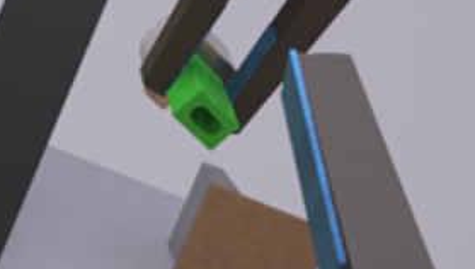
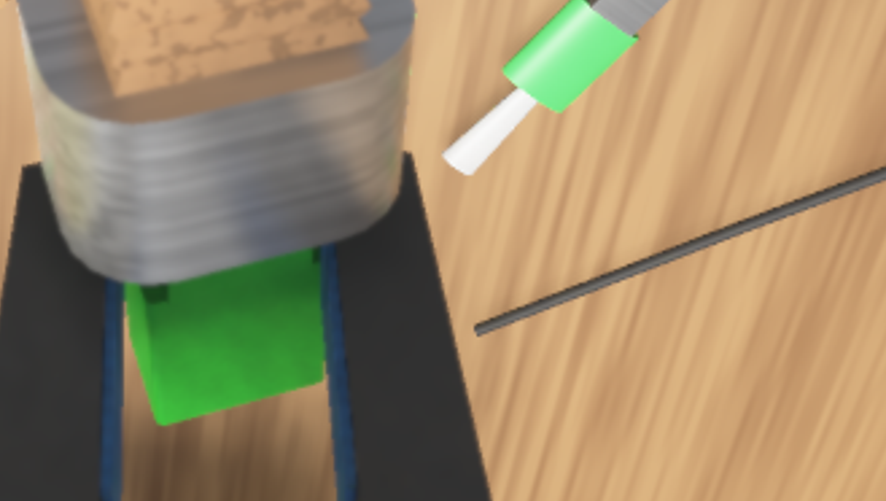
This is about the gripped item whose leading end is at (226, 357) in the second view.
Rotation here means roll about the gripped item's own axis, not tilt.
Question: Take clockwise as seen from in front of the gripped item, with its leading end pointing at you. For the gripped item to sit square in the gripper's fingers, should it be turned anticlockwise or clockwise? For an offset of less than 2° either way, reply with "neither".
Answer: Anticlockwise
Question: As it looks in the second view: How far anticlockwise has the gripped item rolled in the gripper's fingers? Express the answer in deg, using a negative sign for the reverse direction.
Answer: 15
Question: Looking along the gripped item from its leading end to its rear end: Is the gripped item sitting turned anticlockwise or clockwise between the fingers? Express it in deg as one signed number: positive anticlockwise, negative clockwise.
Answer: -15
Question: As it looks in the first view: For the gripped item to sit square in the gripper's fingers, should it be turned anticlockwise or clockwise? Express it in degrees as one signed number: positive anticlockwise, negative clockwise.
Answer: 15
